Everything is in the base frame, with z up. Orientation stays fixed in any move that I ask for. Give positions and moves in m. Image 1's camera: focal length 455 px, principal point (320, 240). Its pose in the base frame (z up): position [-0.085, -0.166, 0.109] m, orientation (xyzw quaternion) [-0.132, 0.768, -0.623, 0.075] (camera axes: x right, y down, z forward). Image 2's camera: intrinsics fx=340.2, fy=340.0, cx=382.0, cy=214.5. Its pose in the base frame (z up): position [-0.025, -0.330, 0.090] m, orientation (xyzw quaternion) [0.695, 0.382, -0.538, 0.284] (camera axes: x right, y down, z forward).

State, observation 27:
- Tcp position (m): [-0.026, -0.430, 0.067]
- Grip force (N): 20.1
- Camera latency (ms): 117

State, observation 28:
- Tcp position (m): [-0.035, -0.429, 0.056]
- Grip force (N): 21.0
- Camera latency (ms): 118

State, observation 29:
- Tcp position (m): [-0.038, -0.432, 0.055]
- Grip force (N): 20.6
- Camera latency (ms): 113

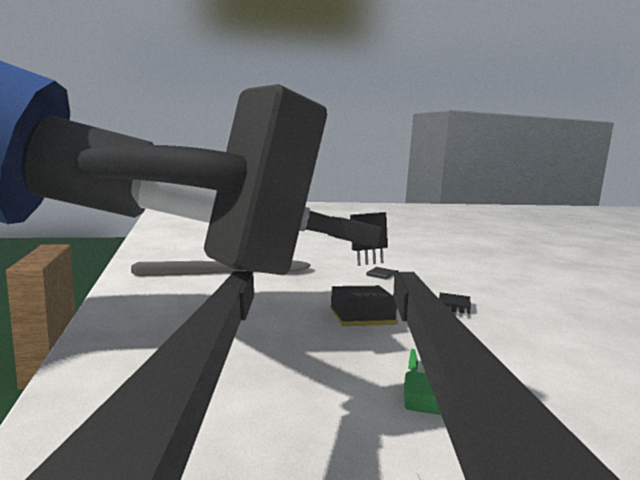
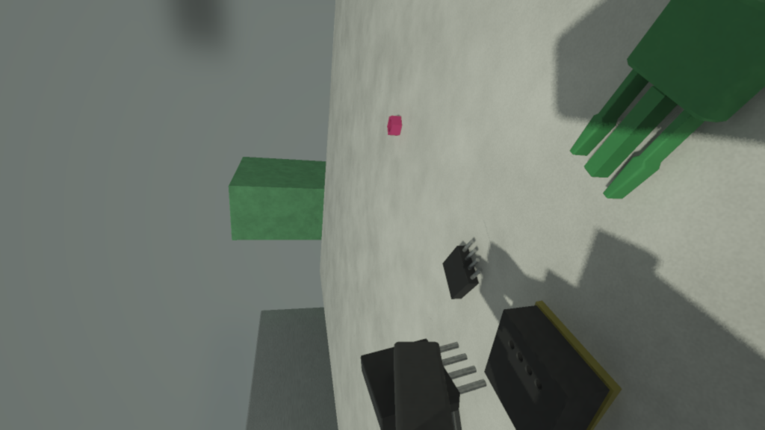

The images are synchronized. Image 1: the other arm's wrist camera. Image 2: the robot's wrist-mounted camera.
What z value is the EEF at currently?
0.055 m

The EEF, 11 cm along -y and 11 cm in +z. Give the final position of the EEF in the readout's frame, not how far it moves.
[-0.038, -0.542, 0.165]

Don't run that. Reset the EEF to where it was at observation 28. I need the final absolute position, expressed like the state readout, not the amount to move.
[-0.035, -0.429, 0.056]

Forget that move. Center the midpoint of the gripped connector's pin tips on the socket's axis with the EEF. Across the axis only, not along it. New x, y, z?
[-0.036, -0.439, 0.054]
